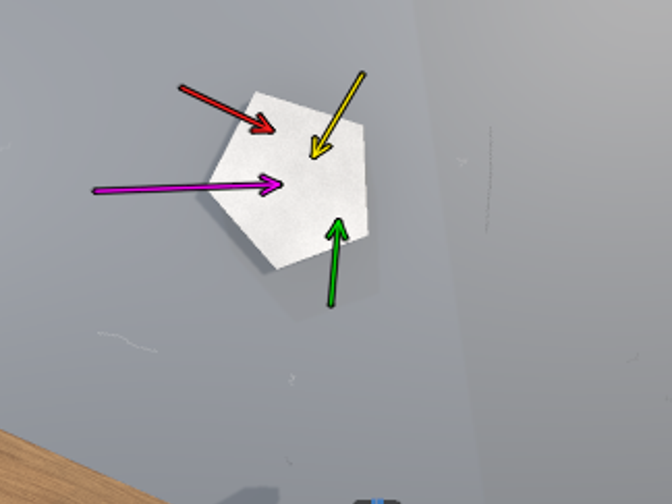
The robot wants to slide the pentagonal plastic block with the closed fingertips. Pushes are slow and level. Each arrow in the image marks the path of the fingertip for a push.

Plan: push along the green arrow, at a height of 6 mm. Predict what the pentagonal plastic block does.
It slides, and turns counterclockwise by about 10° (seen from above).
